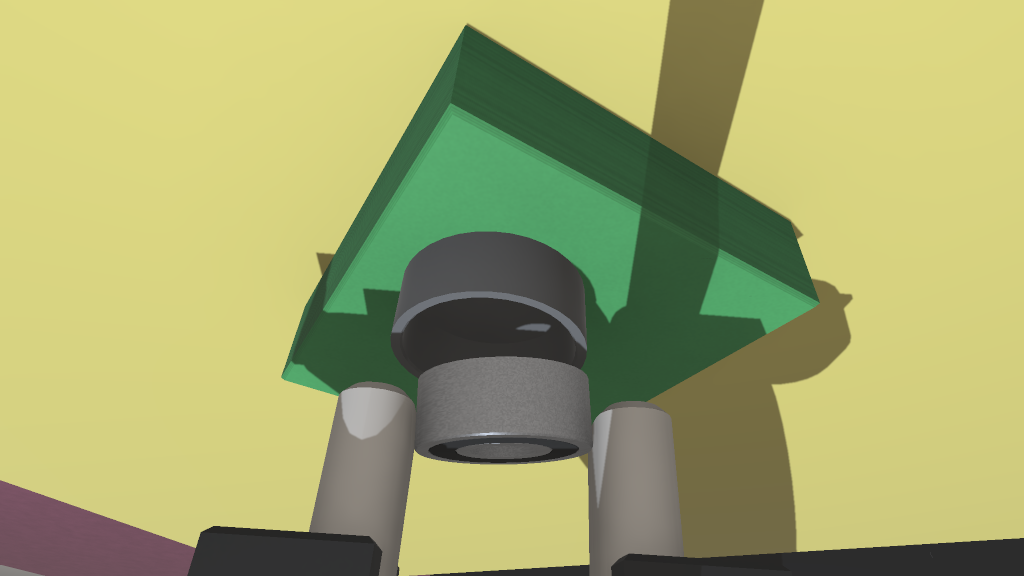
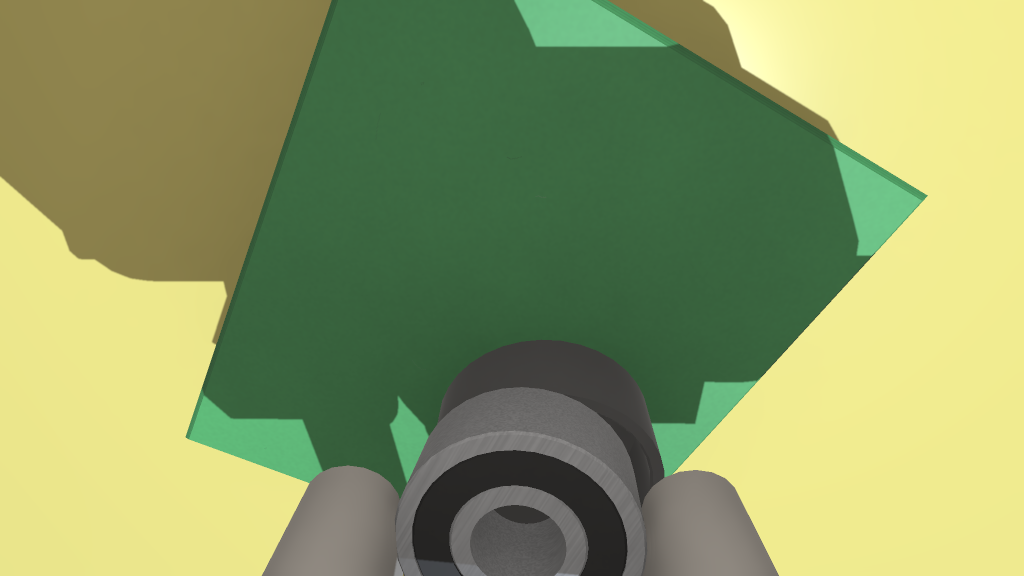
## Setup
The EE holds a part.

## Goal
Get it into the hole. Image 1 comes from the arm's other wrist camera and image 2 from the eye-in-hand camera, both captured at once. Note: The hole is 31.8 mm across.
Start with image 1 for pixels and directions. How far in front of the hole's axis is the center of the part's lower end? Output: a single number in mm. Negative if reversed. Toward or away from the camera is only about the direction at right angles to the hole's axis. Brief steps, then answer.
Image 1: leading end at (503,383), hole at (488,352)
Image 2: leading end at (524,488), hole at (545,487)
Let g be the gap along the axis, d the offset away from image 1's camera, and s the offset to the right in image 1
s ≈ 3.1 mm
In image 1 it looks 5.5 mm out along the axis: 0.84 g + 0.54 d - 0.01 s = 5.5
In image 2 it looks 0.1 mm out along the axis: 0.74 g - 0.68 d - 0.03 s = 0.1
Solving: g = 4.0 mm, d = 4.0 mm
Answer: -4.0

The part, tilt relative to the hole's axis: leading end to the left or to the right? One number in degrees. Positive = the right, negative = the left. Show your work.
Leading end at (503,383)
10 mm back along its center line: (503,438)
If it were straight, that would be at (500,433)
The difference has a component of 4.0 px to the right
At about 5.68 px/mm, that's 4.0 / 5.68 = 0.7 mm
Its back end leans asin(0.7 / 10) = 4° that way, so its leading end points to the left
Answer: -4

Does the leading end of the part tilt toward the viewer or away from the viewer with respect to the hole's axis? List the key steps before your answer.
If it were straight, the part would be seen about 61° from end-on
It's seen about 74° from end-on
Its back end leans 74 - 61 = 13° away from the viewer, so its leading end points toward the viewer
Answer: toward

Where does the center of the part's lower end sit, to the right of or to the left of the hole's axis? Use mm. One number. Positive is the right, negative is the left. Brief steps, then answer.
Leading end at (503,383), hole at (488,352)
Gap along the axis ≈ 4.0 mm
Pushed straight in, it lands at (504,364)
Its miss has a component of 16.8 px to the right
Scale that way ≈ 5.36 px/mm
Offset = 16.8 / 5.36 = 3.1 mm
Answer: 3.1
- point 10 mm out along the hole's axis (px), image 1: (484,401)
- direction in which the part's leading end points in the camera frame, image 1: [-0.01, -0.91, 0.42]
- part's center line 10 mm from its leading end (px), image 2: (519,534)
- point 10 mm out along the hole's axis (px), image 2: (547,543)
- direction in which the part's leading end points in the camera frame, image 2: [0.09, -0.25, 0.96]
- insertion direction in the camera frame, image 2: [0.02, -0.48, 0.88]
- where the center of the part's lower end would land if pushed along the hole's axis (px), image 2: (524,467)
